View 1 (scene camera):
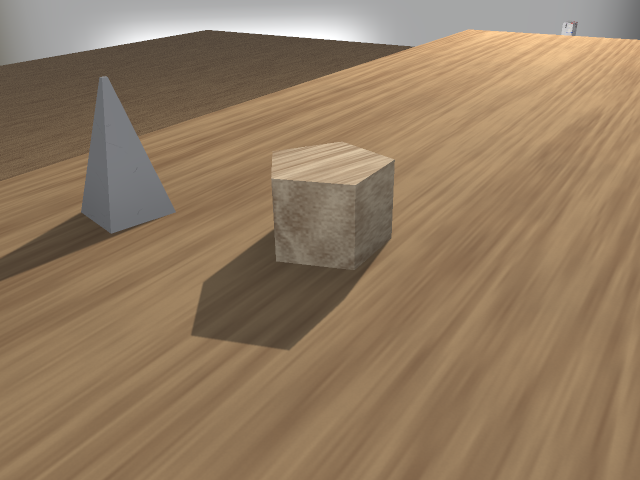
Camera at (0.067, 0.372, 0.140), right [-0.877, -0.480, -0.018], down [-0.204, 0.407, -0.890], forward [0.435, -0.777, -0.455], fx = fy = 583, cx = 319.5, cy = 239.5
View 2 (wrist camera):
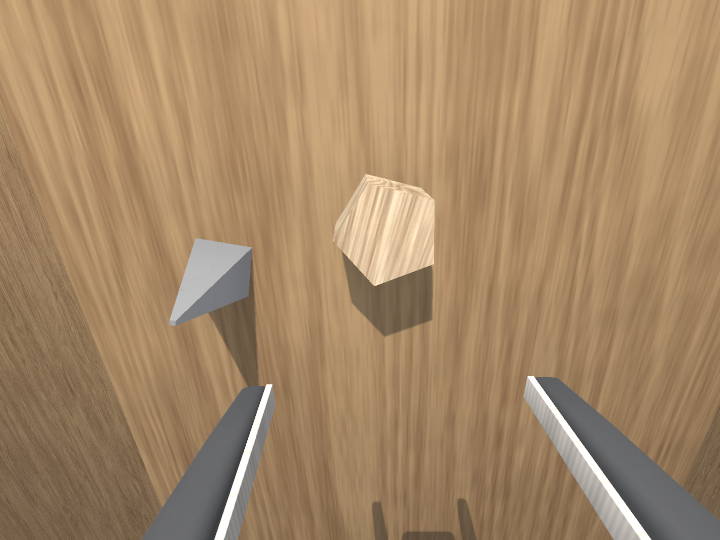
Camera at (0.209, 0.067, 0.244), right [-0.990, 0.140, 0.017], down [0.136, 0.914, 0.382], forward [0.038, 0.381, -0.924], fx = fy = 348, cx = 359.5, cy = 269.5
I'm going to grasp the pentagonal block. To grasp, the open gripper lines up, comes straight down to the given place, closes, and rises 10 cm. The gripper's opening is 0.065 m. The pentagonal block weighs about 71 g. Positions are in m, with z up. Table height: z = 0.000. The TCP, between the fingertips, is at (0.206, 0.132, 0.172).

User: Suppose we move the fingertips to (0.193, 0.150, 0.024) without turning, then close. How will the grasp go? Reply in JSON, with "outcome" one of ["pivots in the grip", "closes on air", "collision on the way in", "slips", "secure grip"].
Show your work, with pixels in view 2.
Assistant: Open fingertips: (345, 255) and (442, 252)
Their height above the table: 0.024 m
Way in: clear.
The fingers overlap it by 0.020 m from their tips.
Width at the pads: 0.050 m
Once gripped, the pads press on it about 20° from head-on.
Weight: about 71 g
Center of mass: (385, 226), 0.019 m horizontally from the middle of where it's gripped
The pads can hold that.
Answer: {"outcome": "secure grip"}
